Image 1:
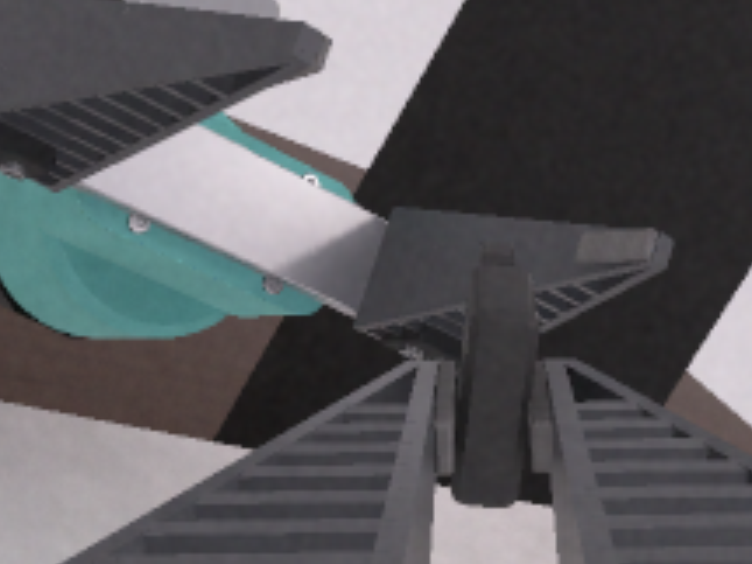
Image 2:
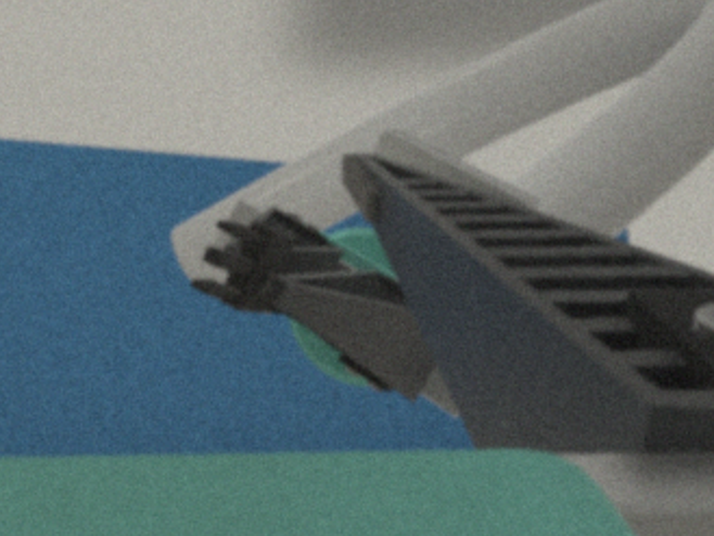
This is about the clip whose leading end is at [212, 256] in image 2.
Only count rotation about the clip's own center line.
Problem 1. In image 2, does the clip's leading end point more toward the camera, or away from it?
toward
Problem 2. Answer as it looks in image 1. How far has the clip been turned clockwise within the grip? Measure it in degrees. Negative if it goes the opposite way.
7
